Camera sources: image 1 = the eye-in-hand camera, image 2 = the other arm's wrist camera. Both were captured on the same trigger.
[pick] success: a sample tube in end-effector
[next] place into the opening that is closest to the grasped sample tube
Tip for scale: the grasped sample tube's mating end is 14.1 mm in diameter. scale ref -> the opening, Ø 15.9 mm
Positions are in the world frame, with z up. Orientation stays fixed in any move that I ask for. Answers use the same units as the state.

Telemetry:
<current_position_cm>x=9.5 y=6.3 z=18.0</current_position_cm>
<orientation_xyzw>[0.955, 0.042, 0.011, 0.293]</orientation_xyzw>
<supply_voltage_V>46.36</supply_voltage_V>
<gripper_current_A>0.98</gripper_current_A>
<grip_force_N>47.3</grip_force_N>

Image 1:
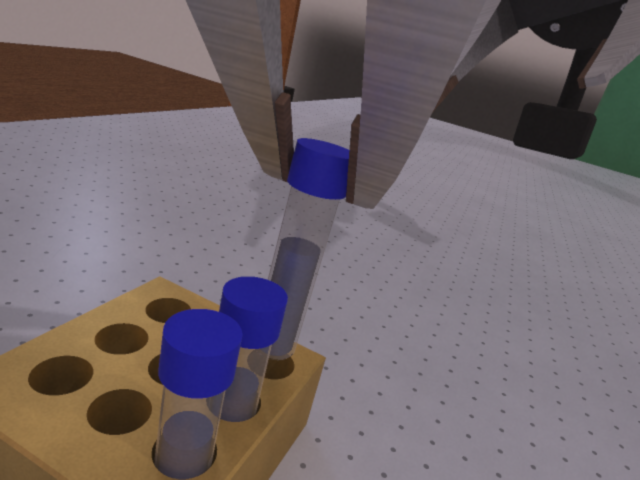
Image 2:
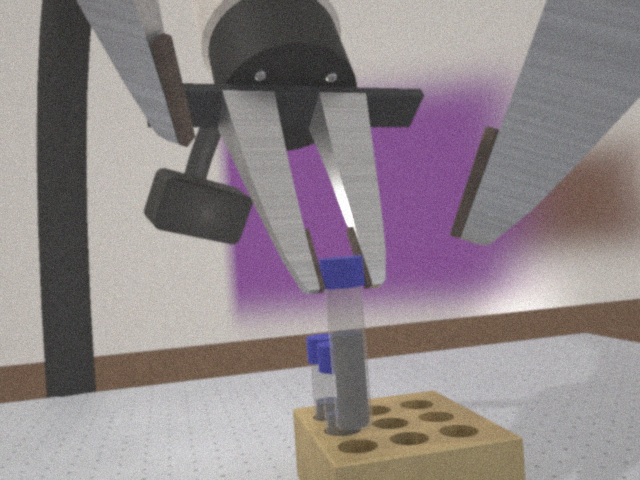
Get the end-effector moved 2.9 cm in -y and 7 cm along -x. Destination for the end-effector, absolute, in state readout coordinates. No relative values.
x=2.5 y=3.4 z=18.0
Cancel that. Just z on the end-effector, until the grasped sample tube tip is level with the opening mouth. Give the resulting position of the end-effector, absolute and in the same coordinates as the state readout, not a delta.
x=9.5 y=6.3 z=17.3
